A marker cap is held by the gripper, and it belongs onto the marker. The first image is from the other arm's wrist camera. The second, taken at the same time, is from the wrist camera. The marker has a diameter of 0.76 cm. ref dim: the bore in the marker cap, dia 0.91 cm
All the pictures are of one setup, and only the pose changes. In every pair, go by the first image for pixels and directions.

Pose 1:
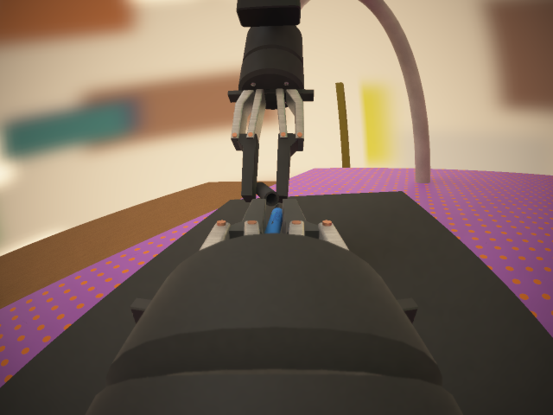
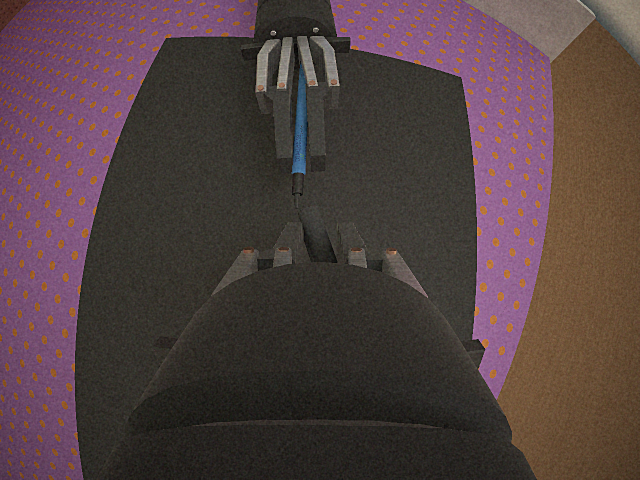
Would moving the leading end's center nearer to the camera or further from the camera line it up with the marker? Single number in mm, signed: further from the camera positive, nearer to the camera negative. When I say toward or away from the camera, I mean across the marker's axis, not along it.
1.8
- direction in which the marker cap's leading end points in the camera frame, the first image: [0.26, 0.24, -0.94]
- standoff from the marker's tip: 2.3 mm

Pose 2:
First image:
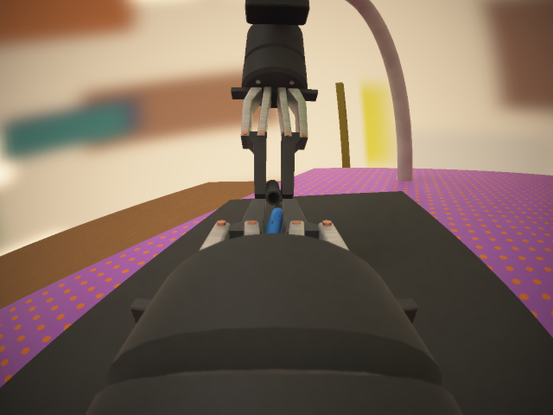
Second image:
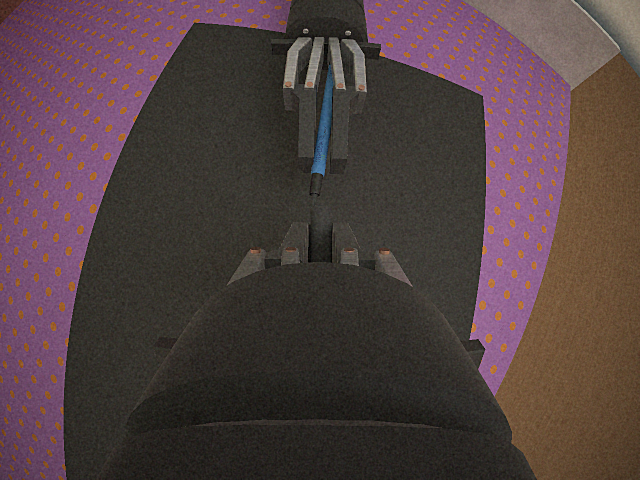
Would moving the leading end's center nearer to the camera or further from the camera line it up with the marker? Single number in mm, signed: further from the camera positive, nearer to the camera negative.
3.4
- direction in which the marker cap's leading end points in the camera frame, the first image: [0.03, 0.28, -0.96]
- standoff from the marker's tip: 1.0 mm

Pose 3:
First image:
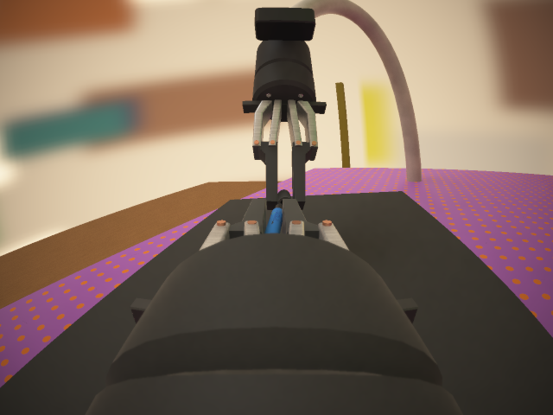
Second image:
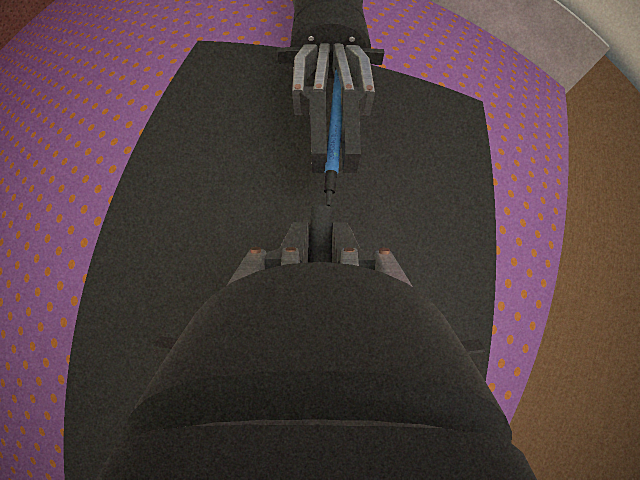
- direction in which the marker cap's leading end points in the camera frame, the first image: [-0.01, 0.18, -0.98]
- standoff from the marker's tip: 2.4 mm

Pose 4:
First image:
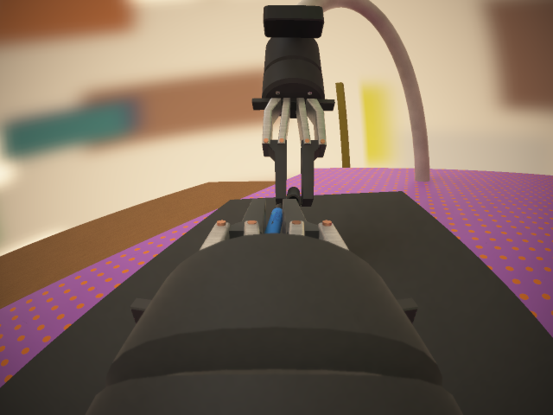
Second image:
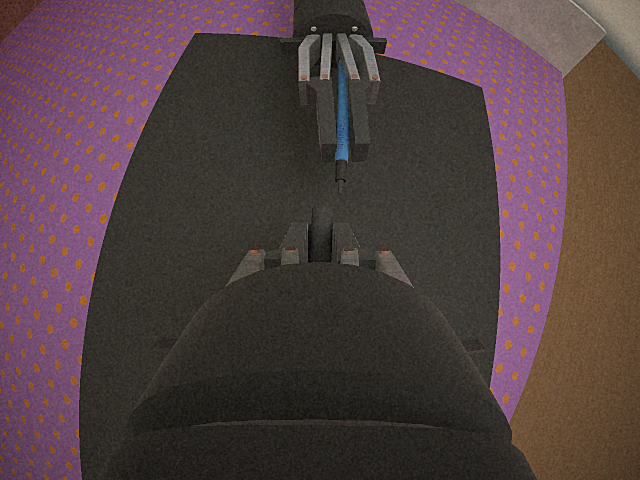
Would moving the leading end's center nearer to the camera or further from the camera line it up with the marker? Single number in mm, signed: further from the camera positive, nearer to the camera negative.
2.1
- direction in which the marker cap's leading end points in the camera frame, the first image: [-0.08, 0.20, -0.98]
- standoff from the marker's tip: 10.3 mm

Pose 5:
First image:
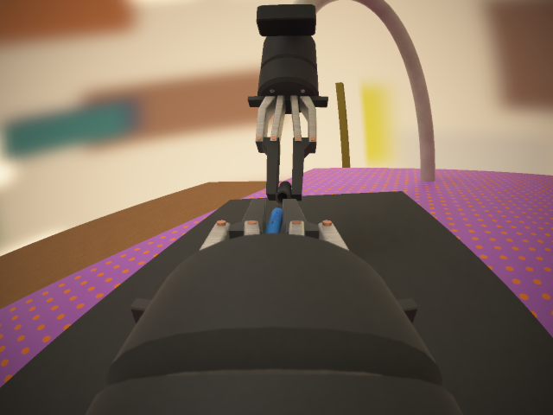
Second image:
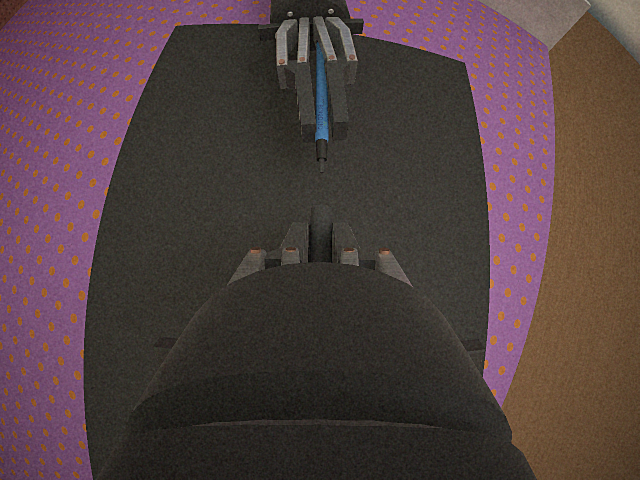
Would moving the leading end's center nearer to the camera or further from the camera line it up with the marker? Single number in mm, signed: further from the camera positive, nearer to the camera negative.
0.0
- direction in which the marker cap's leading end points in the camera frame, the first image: [-0.10, 0.27, -0.96]
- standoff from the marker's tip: 24.0 mm
